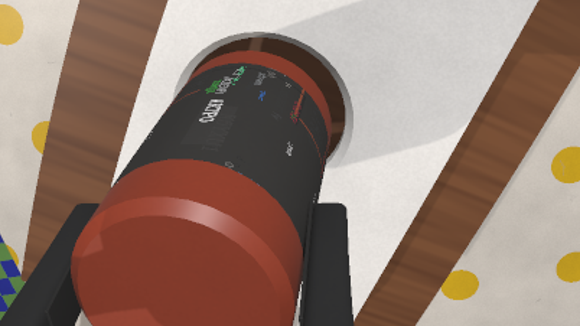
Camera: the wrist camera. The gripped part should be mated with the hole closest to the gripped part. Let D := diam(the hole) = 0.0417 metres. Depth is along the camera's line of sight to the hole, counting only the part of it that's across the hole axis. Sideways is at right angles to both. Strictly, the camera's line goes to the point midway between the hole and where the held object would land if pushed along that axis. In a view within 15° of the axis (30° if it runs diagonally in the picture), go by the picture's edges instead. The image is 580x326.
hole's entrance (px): [261, 119]
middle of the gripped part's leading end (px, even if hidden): [254, 122]
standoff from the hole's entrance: 2 mm
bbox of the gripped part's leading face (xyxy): [187, 56, 323, 182]
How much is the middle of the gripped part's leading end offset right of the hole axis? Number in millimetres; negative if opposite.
-1
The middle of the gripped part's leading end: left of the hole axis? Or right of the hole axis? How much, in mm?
left, 1 mm
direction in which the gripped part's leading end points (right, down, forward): [0.06, -0.53, 0.84]
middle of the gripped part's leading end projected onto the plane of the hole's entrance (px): [255, 117]
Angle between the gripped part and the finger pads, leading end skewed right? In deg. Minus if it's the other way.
4
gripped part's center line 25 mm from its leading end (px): [232, 171]
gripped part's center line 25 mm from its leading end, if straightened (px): [237, 171]
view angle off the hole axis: 26°
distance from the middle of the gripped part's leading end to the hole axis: 1 mm
